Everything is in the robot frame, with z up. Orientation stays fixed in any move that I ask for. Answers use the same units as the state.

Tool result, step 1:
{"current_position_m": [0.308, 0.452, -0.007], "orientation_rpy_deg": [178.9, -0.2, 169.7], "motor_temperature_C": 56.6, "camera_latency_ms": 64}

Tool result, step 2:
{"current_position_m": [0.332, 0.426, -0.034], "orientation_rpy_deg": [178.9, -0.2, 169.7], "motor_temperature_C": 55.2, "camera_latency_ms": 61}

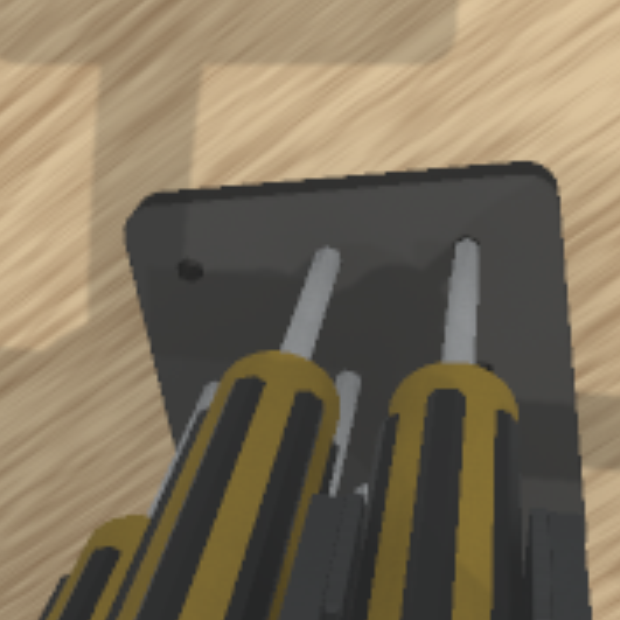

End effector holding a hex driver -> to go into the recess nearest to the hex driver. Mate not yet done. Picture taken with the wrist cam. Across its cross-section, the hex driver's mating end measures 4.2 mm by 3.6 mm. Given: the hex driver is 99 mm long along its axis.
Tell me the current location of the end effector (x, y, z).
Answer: [0.332, 0.426, -0.034]
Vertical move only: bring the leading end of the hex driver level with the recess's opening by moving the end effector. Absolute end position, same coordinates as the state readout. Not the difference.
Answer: [0.332, 0.426, -0.035]
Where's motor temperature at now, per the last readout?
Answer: 55.2 C
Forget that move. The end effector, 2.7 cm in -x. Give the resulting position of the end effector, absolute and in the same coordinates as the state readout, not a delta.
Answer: [0.305, 0.426, -0.034]
